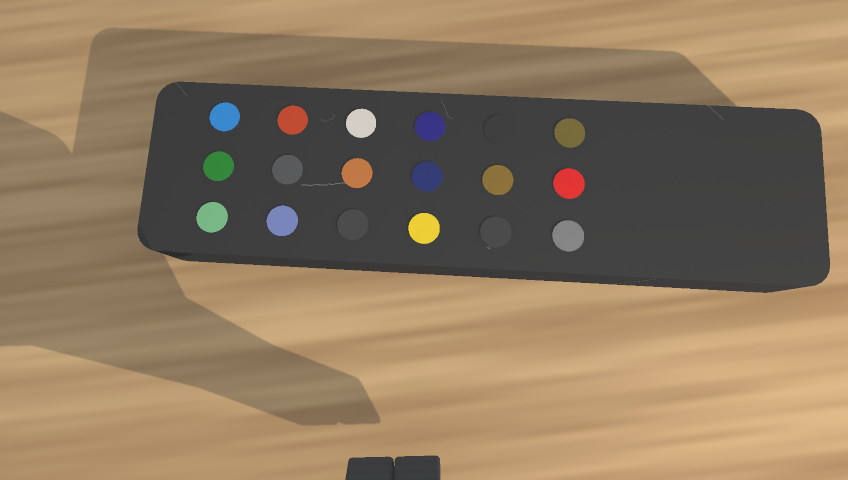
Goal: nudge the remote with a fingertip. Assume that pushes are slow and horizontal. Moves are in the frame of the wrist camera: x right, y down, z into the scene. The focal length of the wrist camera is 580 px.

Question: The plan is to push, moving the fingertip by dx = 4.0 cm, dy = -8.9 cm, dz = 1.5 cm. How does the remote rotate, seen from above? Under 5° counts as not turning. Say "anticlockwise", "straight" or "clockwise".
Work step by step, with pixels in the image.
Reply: The push goes from (394, 467) to (562, 77).
In the image, it goes mostly up.
The center of mass is at (477, 188).
The push's line passes right of the center of mass.
Pushing up, right of the center of mass, turns it counterclockwise.
Answer: anticlockwise
